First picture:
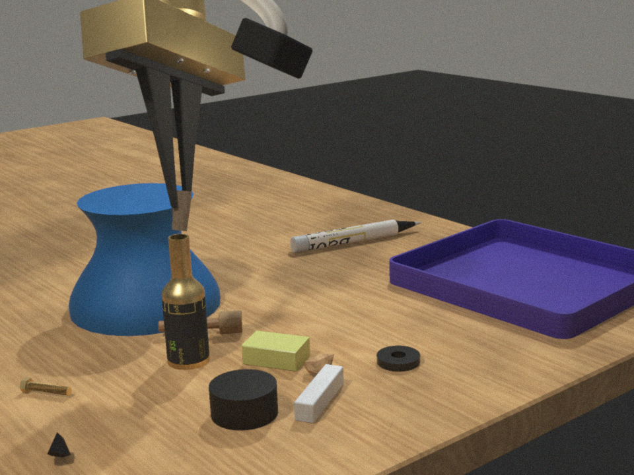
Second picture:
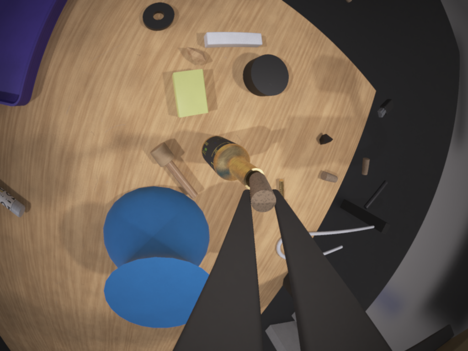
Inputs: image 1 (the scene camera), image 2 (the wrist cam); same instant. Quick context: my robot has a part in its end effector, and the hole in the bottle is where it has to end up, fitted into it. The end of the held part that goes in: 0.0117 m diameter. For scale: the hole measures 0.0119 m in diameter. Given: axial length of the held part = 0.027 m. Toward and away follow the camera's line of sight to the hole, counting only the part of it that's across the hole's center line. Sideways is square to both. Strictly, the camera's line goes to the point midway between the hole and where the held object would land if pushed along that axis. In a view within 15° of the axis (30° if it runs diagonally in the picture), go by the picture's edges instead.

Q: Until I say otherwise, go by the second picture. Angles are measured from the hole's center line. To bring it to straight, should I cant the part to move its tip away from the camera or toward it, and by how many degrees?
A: Tip toward the camera, 14°
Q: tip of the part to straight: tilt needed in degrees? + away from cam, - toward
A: -14°
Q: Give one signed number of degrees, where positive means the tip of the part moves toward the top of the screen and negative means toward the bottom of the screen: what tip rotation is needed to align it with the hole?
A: -14
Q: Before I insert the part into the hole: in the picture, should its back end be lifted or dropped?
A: Lifted
